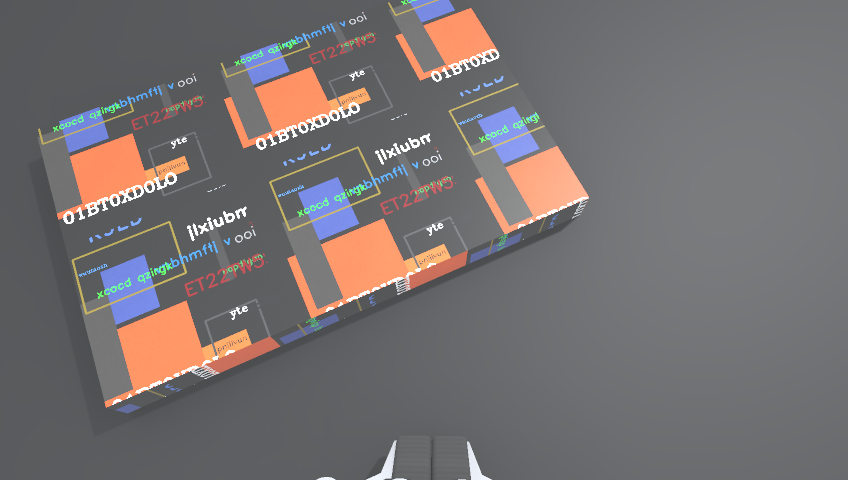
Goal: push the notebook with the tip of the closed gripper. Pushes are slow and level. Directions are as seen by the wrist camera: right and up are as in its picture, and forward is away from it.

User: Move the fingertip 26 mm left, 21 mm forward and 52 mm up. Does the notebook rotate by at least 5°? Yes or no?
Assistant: No
